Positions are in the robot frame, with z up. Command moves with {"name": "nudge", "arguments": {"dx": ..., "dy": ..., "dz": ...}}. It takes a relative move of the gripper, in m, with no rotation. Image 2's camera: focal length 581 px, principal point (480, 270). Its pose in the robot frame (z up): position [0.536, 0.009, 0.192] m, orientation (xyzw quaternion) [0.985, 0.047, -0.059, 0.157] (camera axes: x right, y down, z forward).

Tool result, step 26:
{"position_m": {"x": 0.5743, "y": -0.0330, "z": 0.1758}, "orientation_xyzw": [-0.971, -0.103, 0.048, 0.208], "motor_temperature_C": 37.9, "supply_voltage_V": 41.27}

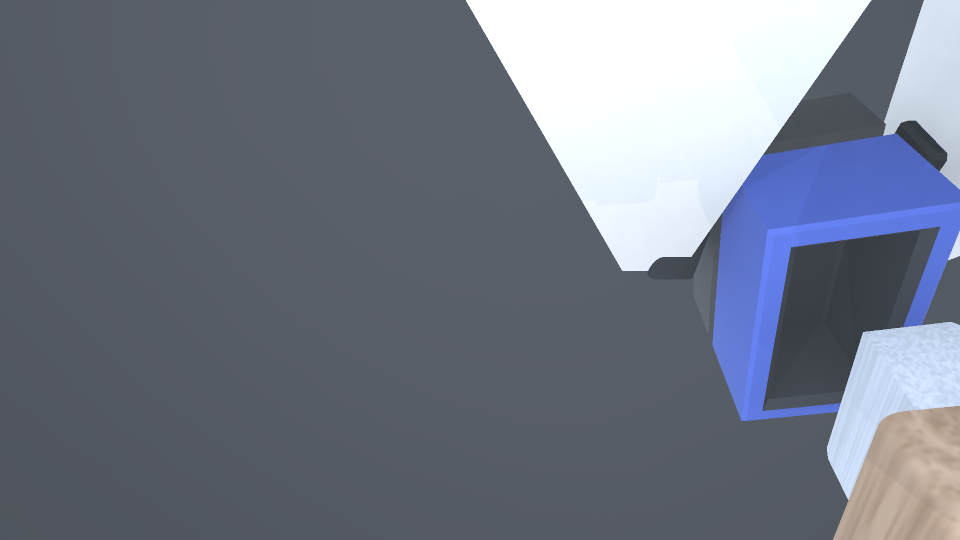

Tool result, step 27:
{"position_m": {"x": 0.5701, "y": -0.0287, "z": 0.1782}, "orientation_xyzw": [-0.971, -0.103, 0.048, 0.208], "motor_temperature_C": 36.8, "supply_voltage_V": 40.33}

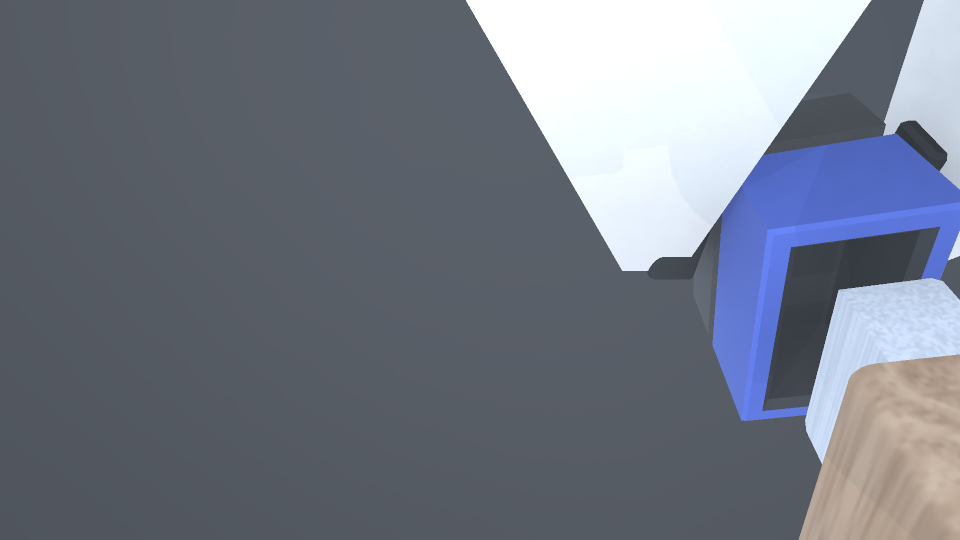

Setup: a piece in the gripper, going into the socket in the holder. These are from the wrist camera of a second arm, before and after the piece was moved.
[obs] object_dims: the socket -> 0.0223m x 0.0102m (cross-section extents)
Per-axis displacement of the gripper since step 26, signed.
{"x": -0.0042, "y": 0.0043, "z": 0.0024}
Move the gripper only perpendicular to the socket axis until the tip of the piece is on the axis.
{"name": "nudge", "arguments": {"dx": 0.0001, "dy": -0.0008, "dz": -0.0004}}
